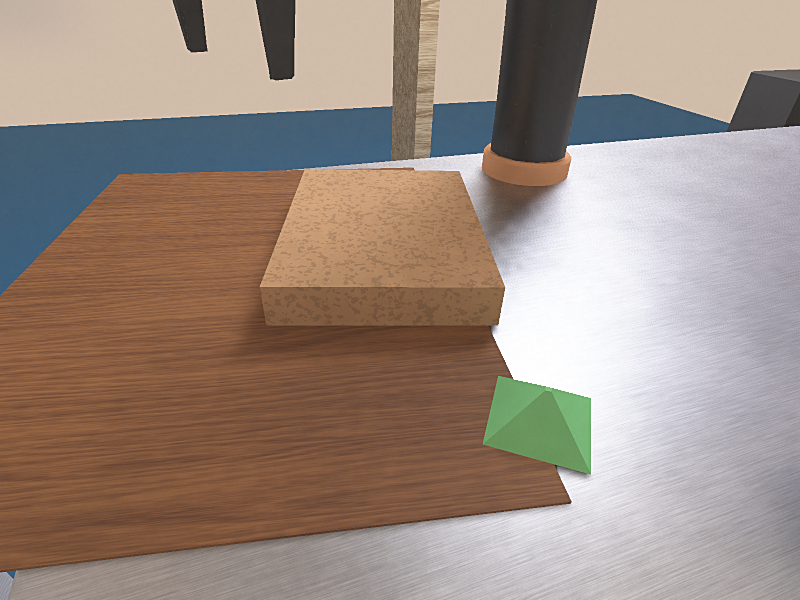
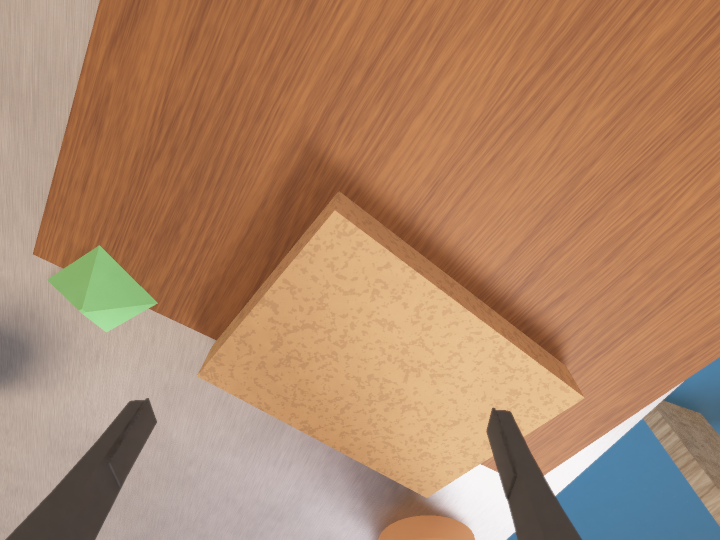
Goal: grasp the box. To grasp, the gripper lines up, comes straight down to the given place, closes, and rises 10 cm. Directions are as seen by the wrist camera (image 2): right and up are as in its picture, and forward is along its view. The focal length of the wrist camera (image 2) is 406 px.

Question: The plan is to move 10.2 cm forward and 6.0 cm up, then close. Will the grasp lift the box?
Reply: No

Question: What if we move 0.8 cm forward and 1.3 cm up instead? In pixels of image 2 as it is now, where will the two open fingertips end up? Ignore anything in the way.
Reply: (169, 348) and (478, 356)

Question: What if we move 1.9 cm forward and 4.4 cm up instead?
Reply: (188, 233) and (466, 238)

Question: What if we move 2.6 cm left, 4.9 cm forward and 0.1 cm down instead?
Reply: (150, 366) and (372, 372)
